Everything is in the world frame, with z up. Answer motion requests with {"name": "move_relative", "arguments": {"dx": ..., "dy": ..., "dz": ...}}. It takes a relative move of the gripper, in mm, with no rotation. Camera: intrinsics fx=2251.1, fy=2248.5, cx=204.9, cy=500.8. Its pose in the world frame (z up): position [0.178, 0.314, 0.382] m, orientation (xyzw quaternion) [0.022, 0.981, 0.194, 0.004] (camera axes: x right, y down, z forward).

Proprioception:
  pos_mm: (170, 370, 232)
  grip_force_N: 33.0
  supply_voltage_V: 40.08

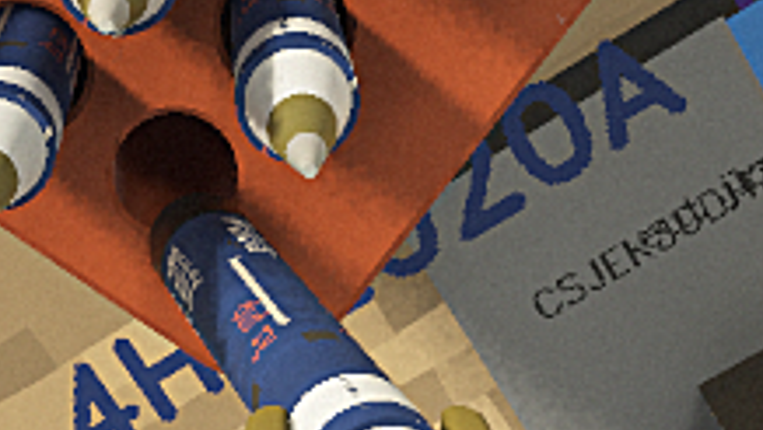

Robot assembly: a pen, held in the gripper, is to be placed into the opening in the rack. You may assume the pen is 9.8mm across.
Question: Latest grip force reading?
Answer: 33.0 N
